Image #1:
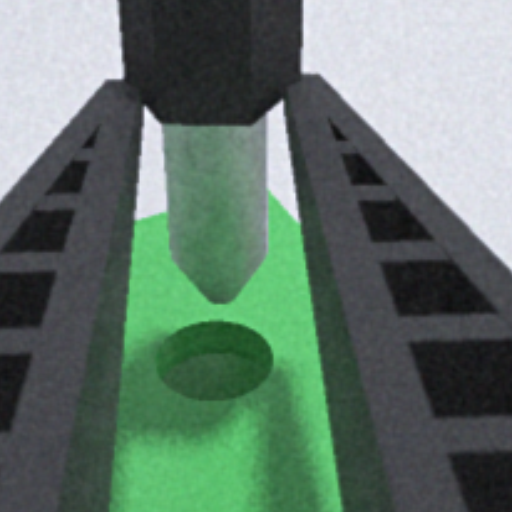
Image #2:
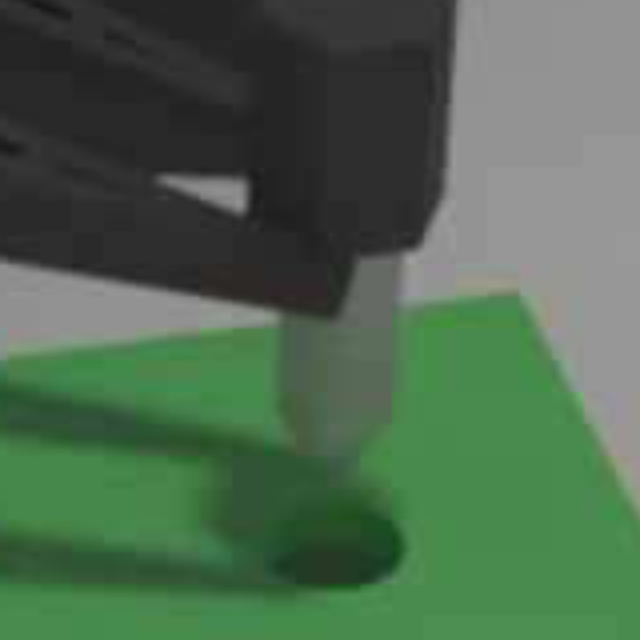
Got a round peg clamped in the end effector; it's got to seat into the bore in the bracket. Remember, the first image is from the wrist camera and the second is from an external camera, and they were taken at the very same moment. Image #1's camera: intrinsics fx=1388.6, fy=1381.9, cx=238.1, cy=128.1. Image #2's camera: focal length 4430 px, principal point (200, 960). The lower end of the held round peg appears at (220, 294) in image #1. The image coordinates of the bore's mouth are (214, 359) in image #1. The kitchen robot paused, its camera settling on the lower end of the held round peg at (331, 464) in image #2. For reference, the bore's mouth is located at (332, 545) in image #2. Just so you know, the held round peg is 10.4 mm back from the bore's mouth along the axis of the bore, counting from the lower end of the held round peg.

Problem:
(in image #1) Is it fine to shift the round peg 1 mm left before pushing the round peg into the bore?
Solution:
Yes. It's already straight, so go ahead.
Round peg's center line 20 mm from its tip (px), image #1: (215, 151)
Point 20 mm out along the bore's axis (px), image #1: (208, 226)
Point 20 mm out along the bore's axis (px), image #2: (341, 374)
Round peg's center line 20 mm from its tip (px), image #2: (341, 286)
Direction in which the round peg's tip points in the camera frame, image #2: [-0.02, 0.73, 0.68]
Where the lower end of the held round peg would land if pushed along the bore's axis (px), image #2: (327, 551)
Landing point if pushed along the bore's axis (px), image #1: (223, 360)
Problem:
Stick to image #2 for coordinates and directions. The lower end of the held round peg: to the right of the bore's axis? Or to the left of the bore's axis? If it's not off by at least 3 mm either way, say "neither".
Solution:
neither
